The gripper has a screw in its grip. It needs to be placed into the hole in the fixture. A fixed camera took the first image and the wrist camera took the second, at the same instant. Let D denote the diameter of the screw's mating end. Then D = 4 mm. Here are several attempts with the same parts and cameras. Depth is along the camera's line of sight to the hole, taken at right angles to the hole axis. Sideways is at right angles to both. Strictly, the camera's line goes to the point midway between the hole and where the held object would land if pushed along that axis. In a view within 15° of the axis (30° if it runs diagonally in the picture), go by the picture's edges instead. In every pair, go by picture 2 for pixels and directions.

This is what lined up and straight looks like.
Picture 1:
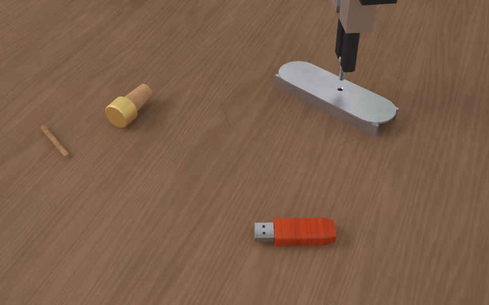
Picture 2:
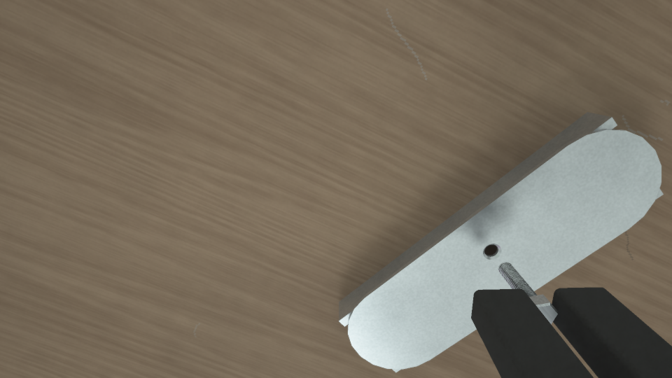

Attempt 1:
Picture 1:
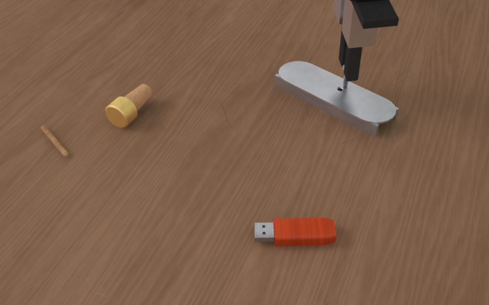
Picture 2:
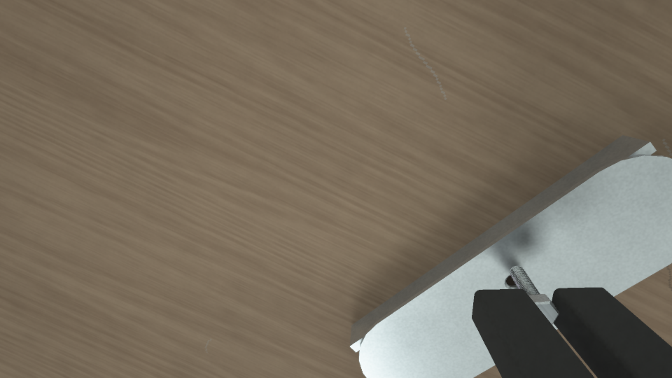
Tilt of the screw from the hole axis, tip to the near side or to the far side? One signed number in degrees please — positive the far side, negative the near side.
5
